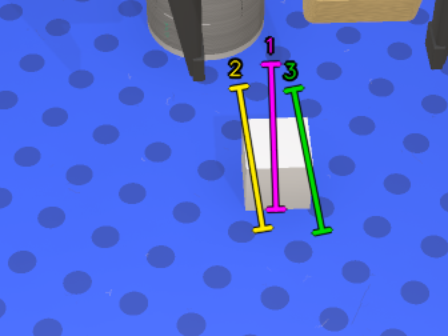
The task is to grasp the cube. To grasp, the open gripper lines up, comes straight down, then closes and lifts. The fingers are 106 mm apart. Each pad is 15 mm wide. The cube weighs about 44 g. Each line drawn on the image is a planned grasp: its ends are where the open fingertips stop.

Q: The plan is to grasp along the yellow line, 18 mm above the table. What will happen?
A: It's held firmly, and lifts cleanly.
